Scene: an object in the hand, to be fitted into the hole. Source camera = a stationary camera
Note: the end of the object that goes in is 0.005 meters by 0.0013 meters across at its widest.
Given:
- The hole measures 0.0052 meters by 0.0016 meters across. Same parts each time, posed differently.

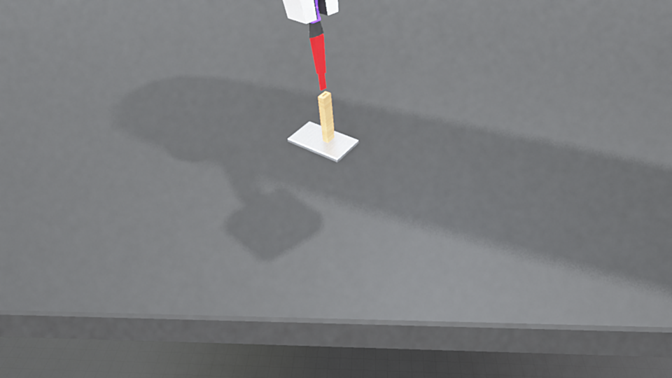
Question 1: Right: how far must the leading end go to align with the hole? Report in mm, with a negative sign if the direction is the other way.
0.4
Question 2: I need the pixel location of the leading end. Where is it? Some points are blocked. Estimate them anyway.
[323, 89]

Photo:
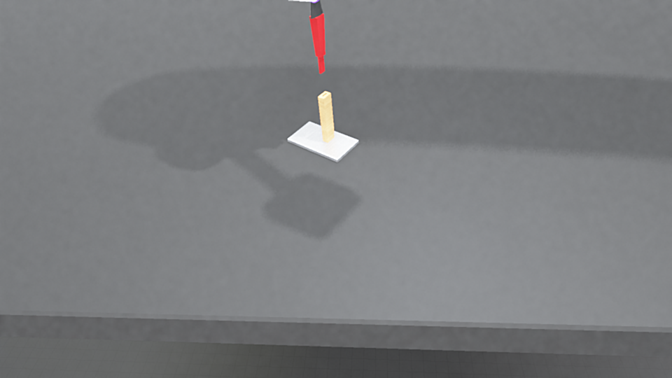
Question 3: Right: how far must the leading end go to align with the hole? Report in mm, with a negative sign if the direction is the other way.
0.0
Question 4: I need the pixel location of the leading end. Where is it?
[322, 72]
